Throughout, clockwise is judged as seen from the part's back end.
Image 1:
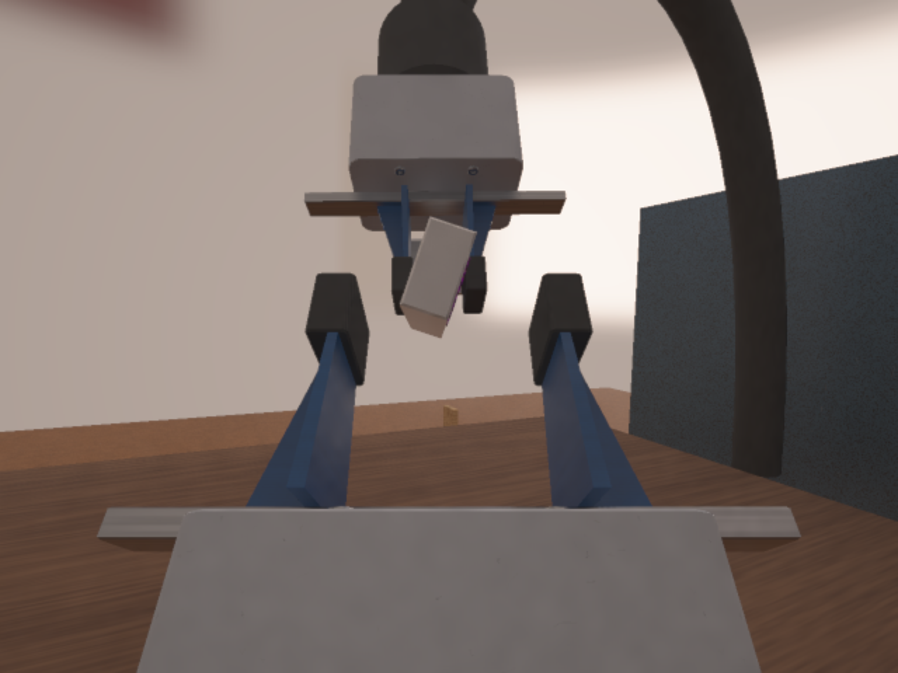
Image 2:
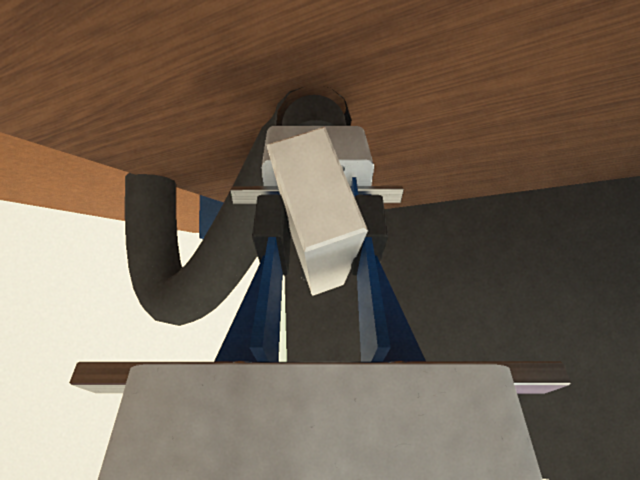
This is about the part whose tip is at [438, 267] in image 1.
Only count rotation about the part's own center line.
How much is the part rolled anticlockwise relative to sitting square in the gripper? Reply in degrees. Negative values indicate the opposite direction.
+20

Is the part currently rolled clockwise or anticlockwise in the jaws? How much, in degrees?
Anticlockwise, 20 deg
